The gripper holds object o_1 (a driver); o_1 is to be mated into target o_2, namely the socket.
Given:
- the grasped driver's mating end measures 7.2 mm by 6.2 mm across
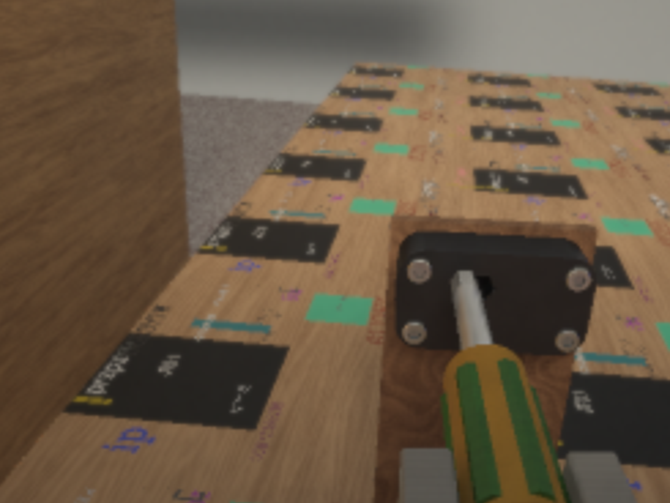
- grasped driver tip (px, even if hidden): [463, 280]
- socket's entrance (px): [480, 288]
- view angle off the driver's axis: 24°
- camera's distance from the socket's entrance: 21.7 cm
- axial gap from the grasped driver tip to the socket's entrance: 3.5 mm
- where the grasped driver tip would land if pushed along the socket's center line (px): [462, 275]
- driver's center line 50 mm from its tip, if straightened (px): [483, 372]
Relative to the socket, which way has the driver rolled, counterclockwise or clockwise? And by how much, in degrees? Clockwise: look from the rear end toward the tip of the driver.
counterclockwise, 2°
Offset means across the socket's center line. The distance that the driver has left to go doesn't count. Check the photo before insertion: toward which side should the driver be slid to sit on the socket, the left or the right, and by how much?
The right, 3.9 mm
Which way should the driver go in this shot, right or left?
It should go right.
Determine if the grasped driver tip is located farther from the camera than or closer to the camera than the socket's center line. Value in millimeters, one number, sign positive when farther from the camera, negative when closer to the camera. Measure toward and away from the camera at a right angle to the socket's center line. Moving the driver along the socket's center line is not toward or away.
-4.8
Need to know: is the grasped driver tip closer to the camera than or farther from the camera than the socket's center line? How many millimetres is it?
closer, 4.8 mm
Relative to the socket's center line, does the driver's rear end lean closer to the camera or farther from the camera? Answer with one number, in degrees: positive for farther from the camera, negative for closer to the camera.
1
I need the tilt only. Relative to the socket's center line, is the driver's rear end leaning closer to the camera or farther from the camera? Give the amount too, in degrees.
farther, 1°
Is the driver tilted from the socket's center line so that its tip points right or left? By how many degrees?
0°
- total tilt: 1°
